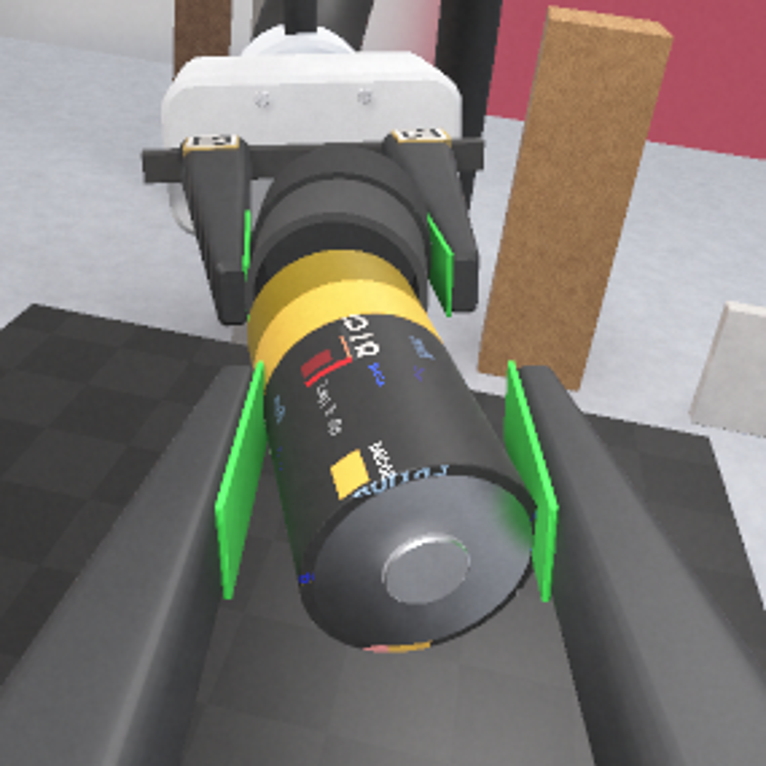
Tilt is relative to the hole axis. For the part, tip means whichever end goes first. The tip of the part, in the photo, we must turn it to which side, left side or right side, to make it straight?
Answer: right
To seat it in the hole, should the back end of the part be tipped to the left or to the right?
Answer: left
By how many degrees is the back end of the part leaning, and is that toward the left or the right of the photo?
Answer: 14°, toward the right.
